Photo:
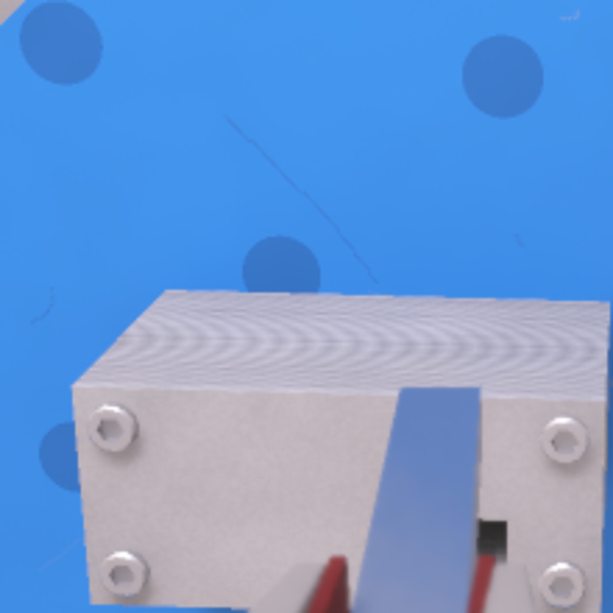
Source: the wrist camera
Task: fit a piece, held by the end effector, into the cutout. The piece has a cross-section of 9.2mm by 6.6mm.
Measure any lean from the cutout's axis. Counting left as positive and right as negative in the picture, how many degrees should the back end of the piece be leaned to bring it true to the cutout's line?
3.1°
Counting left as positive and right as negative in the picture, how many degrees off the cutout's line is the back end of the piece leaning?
-3.1°
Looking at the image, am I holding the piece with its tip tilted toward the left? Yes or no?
Yes
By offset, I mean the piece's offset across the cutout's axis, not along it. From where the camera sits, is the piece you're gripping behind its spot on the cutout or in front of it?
In front
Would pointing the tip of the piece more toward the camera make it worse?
No
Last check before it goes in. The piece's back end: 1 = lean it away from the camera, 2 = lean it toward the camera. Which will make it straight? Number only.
1
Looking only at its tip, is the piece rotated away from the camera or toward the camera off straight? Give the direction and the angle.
Away from the camera, 2.7°
